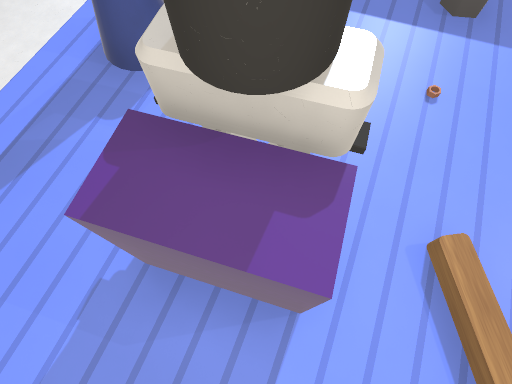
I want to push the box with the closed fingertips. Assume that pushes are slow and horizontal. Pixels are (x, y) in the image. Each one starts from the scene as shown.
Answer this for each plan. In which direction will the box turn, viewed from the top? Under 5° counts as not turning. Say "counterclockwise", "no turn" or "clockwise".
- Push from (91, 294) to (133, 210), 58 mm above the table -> clockwise
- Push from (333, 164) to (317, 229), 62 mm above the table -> clockwise
